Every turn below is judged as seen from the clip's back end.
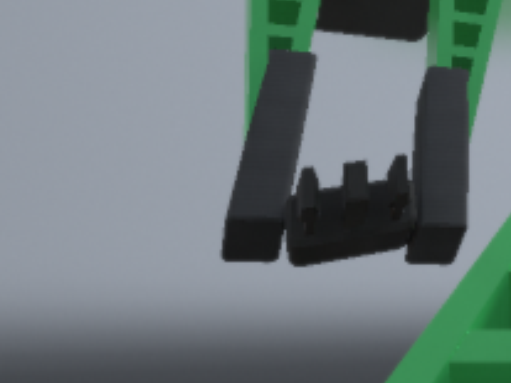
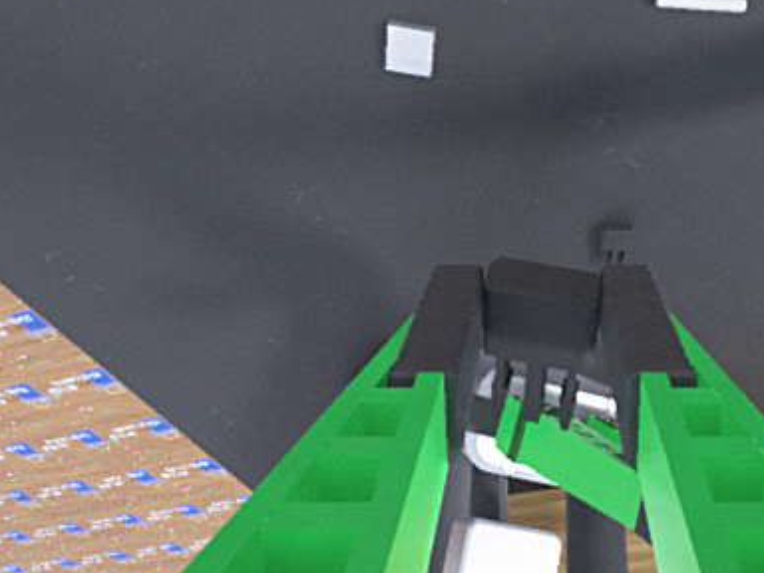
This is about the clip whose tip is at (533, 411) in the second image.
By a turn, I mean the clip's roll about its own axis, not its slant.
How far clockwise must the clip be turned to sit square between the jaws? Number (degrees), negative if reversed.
-11
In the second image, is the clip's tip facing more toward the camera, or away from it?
away
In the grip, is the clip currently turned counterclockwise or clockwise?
clockwise
